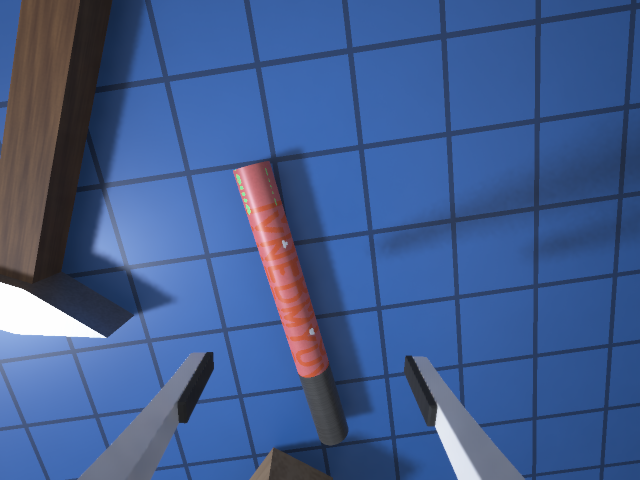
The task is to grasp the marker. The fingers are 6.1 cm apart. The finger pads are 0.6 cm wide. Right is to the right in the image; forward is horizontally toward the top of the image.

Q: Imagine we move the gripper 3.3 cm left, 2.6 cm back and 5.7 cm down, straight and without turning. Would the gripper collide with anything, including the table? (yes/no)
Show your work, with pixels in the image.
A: Path of the gripper's tip: [309, 361] to [246, 341]
Height above the table: 5.7 cm to 0.0 cm
After 5.6 cm, a finger hits the marker at [320, 351].
Answer: yes

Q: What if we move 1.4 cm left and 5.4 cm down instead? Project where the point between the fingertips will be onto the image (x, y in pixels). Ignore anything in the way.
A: [283, 295]

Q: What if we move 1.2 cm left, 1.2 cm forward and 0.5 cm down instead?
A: [273, 319]

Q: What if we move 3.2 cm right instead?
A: [409, 360]

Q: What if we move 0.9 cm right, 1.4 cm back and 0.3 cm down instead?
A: [337, 391]
